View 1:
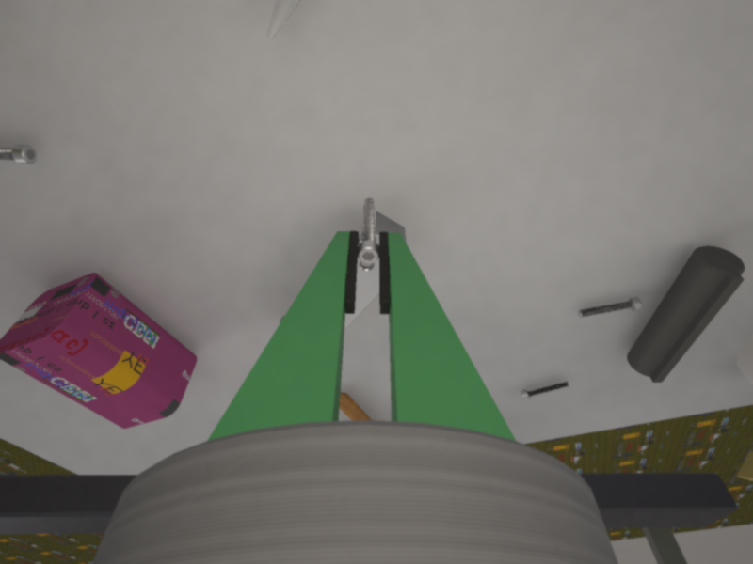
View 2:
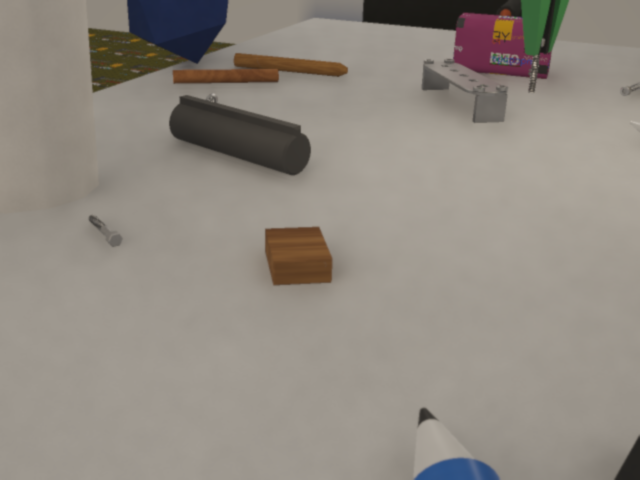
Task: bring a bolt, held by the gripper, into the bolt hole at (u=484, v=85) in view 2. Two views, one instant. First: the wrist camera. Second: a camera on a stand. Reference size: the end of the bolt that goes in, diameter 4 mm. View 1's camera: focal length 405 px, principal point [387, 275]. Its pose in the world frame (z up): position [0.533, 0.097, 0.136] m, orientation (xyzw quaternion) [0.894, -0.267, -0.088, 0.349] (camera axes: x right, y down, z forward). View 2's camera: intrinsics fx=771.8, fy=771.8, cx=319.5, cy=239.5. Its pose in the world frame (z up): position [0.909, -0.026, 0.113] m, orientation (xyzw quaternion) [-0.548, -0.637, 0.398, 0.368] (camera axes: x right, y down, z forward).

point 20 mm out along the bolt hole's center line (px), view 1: [366, 302]
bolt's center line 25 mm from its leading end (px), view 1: [368, 249]
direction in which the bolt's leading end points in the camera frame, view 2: [-0.03, 0.92, 0.40]
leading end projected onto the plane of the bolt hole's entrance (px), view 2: [530, 95]
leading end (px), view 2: [531, 92]
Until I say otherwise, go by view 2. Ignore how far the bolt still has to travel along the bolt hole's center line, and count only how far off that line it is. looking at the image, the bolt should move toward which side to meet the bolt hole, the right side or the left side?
the left side
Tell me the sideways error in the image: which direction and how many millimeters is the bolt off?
Right, 25.4 mm
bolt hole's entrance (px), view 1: [366, 264]
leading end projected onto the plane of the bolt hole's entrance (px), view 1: [369, 199]
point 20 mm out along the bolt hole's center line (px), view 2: [488, 49]
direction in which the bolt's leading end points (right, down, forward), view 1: [-0.02, -0.68, 0.73]
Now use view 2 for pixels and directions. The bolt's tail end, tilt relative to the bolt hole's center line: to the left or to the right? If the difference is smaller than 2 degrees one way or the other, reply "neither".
neither
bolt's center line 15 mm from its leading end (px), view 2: [535, 64]
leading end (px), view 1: [369, 202]
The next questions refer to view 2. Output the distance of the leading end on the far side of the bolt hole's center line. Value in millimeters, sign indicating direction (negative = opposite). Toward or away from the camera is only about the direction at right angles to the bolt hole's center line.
-14.5
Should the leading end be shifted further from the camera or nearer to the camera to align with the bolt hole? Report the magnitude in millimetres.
further, 14.5 mm
